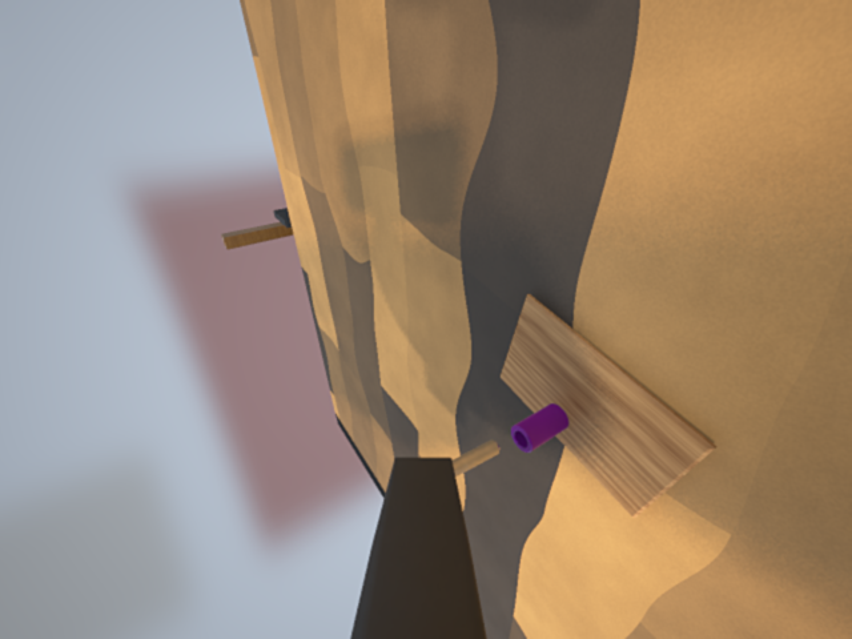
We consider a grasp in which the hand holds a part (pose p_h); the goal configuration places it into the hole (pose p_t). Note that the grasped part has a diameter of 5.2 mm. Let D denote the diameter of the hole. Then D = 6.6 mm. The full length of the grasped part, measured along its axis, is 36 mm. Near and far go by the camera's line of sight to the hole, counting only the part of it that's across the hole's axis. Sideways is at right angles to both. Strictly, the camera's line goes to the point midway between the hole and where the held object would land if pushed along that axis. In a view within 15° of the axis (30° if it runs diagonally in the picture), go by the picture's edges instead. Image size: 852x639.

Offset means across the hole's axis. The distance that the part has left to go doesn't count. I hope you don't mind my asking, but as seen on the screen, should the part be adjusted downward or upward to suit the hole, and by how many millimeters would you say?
Downward, 2 mm

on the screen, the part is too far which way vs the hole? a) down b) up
b

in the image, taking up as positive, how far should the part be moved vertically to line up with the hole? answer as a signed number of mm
-2 mm

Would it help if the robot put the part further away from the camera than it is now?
No

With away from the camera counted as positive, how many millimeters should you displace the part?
-2 mm

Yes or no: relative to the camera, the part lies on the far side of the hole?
Yes

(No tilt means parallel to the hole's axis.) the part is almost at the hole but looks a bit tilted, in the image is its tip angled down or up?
its tip is angled down.
